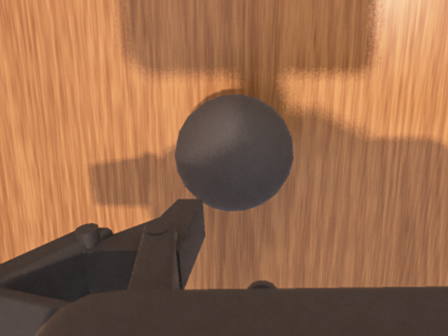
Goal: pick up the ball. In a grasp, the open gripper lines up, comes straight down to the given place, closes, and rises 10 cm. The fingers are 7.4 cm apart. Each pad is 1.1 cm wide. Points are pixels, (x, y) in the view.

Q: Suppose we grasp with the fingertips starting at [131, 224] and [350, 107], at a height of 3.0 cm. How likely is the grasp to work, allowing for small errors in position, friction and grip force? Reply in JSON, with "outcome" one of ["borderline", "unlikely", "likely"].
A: {"outcome": "borderline"}
